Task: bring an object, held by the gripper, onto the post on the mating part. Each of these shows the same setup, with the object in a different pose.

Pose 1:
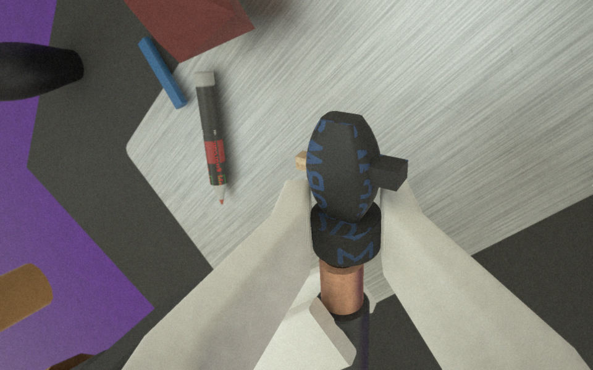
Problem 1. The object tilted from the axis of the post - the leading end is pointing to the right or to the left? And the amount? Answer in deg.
1° right
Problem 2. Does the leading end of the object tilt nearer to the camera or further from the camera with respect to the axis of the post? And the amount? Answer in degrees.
2° further
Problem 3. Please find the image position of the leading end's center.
(346, 243)

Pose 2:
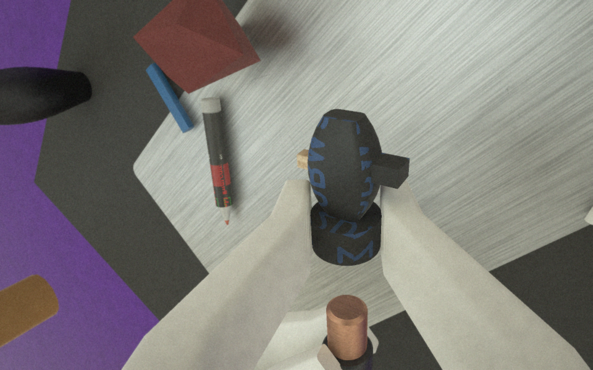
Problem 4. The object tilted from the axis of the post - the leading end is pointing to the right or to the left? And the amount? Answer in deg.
0°
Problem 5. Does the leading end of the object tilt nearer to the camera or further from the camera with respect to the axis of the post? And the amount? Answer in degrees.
0°
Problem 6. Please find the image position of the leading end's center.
(345, 244)

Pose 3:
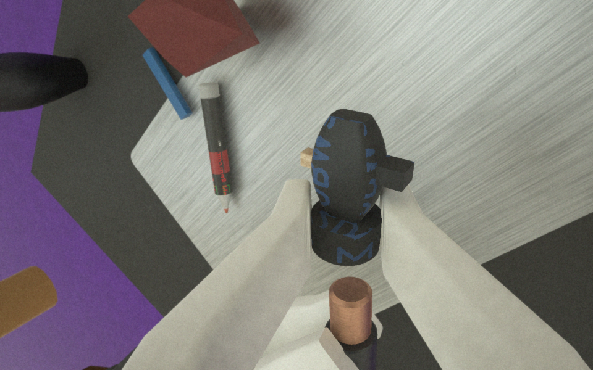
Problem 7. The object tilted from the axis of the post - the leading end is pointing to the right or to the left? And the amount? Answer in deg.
3° left
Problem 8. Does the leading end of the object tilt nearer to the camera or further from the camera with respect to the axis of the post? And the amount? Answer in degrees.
0°
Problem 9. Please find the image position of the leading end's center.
(344, 243)
